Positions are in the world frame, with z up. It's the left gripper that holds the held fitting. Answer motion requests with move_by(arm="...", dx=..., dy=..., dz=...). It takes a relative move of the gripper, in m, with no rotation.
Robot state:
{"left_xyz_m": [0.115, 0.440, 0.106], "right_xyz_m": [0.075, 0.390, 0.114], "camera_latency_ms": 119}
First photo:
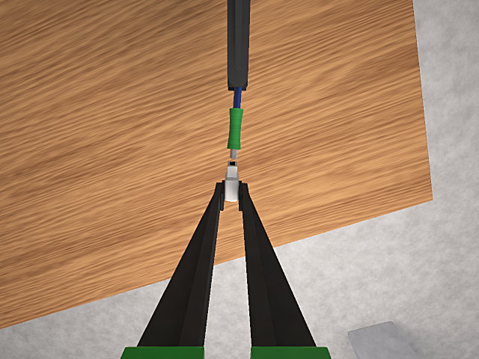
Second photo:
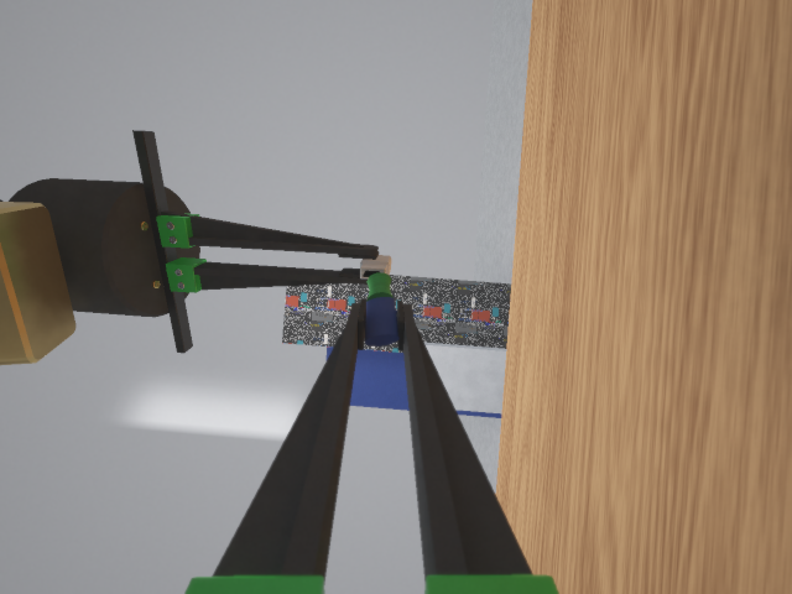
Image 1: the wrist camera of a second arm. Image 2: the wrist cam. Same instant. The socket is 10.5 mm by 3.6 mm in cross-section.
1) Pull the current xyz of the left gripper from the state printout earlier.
[0.115, 0.440, 0.106]
